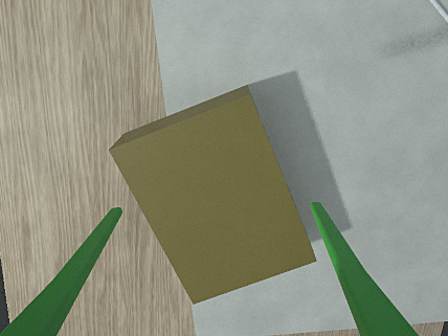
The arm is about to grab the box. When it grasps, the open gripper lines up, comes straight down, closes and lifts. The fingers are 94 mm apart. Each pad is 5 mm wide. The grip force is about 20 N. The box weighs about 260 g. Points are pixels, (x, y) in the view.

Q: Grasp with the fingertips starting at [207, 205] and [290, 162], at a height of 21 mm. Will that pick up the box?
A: No
